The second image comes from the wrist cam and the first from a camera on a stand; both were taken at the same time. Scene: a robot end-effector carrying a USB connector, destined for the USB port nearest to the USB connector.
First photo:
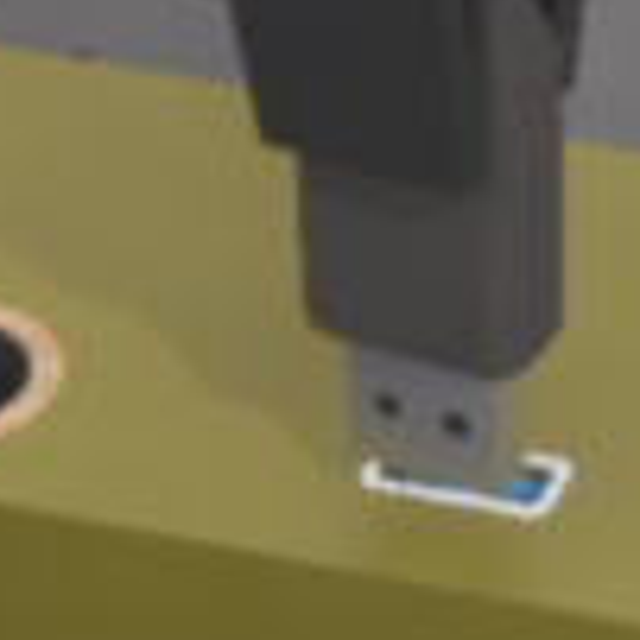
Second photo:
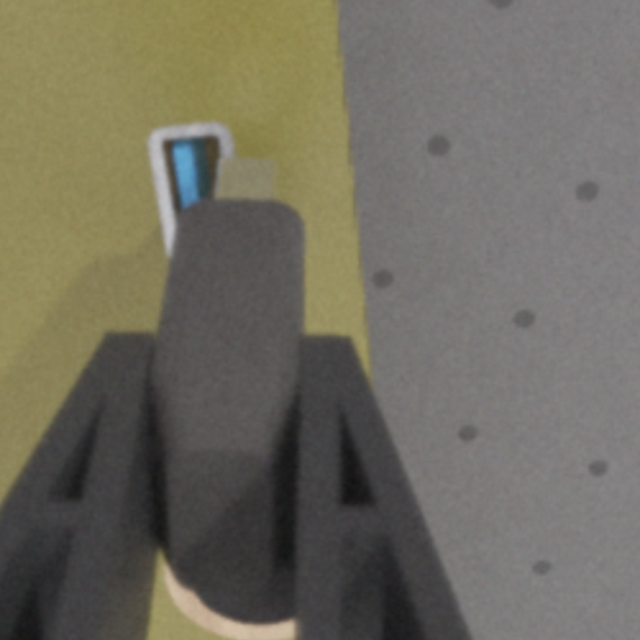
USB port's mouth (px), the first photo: (466, 473)
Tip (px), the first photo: (438, 463)
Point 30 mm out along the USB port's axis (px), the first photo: (440, 118)
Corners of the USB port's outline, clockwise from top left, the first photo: (398, 439), (558, 469), (535, 508), (373, 478)
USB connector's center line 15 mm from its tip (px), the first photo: (432, 287)
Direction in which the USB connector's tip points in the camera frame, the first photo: [-0.04, 0.77, 0.64]
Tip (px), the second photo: (247, 223)
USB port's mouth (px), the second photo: (200, 202)
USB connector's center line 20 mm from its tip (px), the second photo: (236, 352)
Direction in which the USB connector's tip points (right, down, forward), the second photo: [0.02, -0.59, 0.81]
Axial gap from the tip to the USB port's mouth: 3.8 mm
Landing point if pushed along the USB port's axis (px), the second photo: (248, 201)
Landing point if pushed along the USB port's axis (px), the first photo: (441, 506)
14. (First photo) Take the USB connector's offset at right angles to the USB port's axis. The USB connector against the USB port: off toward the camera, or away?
toward the camera
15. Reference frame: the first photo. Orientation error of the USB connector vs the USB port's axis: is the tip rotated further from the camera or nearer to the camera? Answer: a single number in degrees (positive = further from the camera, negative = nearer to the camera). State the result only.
0
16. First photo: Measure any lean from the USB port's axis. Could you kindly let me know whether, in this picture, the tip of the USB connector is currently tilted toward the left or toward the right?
The tip is tilted toward the left.
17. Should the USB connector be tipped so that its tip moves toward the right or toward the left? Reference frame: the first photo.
Its tip should move toward the right.
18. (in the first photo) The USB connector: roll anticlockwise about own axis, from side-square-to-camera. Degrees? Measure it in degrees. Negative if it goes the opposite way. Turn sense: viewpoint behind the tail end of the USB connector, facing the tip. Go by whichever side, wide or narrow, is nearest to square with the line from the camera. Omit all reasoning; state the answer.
-29
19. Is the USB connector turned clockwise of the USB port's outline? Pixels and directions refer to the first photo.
Yes.
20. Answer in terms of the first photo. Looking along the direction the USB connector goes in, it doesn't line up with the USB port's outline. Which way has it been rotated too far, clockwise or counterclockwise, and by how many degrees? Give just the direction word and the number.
clockwise 7
